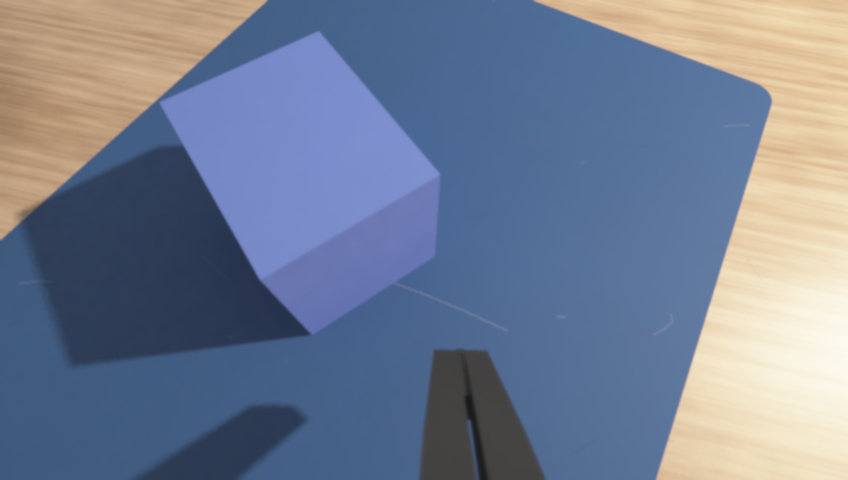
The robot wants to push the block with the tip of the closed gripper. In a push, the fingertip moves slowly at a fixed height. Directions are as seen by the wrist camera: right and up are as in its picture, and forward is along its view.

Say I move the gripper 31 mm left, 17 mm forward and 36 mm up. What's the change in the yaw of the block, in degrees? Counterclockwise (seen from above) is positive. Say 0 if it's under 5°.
0

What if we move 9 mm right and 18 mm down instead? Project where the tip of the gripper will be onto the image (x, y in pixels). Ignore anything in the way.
(494, 427)

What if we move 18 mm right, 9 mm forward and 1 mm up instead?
(518, 348)

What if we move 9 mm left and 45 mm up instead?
(427, 192)

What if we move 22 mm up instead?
(459, 277)

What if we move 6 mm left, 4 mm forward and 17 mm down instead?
(436, 415)

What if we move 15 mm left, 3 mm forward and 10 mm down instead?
(403, 390)

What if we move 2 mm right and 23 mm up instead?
(465, 272)
